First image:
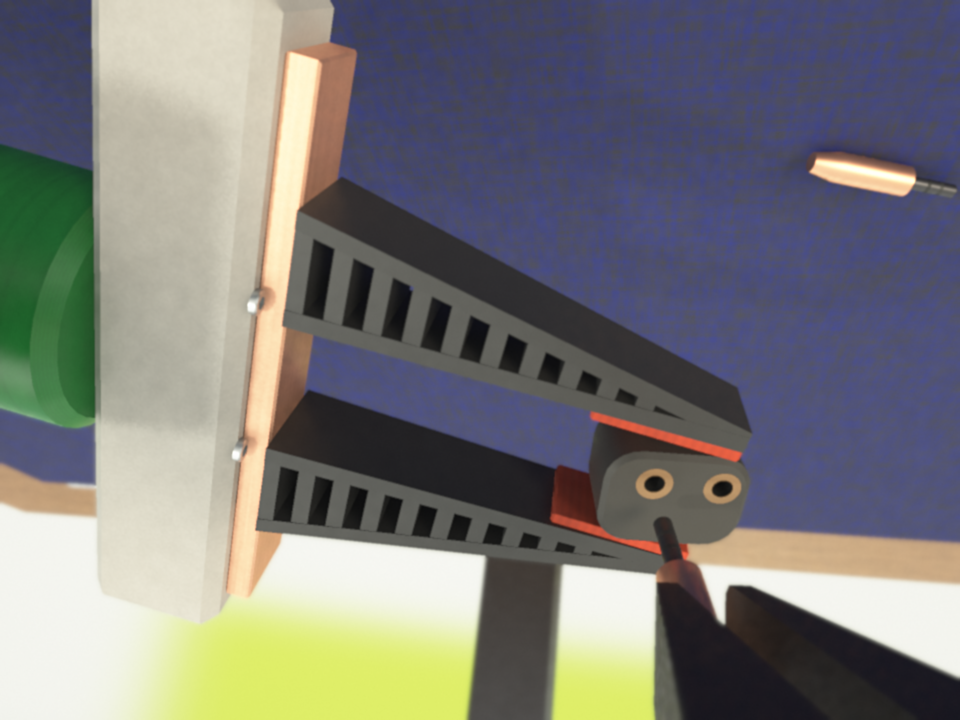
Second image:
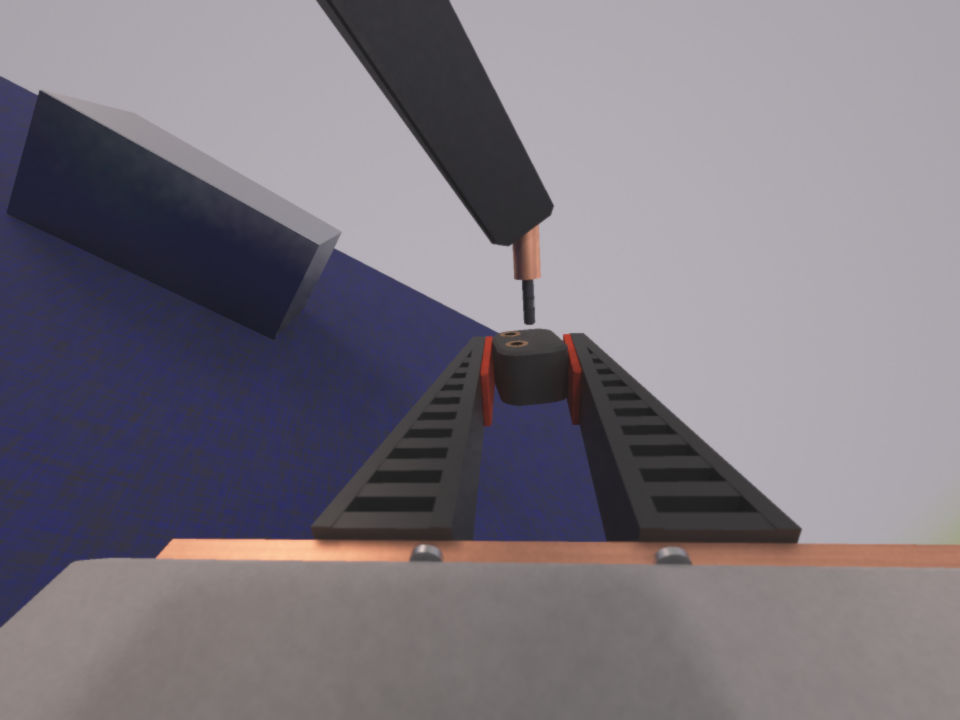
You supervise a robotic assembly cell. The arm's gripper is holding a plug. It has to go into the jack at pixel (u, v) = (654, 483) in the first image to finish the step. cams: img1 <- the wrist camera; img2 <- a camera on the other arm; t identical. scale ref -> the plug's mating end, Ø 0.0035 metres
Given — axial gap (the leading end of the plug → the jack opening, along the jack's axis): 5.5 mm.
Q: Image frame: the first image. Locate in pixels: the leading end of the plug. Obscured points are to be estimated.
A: [662, 522]
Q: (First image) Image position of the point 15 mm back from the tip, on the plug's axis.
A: [680, 581]
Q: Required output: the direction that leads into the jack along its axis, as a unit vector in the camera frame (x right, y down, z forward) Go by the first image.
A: [0.02, -0.47, 0.88]
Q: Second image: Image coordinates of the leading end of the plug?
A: [529, 324]
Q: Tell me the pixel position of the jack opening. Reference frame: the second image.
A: [516, 343]
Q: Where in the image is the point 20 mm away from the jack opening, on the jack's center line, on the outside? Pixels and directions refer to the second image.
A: [513, 278]
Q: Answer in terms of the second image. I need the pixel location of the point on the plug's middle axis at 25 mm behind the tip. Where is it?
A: [525, 239]
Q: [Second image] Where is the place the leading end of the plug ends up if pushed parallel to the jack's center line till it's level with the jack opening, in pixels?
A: [530, 341]
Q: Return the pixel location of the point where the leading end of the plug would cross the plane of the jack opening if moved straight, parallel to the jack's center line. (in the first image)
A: [656, 503]
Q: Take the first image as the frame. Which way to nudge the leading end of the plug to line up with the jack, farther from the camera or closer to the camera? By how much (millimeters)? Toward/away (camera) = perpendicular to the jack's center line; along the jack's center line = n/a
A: Closer, 4.6 mm
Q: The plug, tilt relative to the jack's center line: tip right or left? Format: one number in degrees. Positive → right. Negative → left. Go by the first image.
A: 0
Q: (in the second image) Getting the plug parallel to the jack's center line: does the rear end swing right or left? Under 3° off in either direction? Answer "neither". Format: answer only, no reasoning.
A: neither
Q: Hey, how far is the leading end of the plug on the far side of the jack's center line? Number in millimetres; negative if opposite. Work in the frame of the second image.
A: +1.9
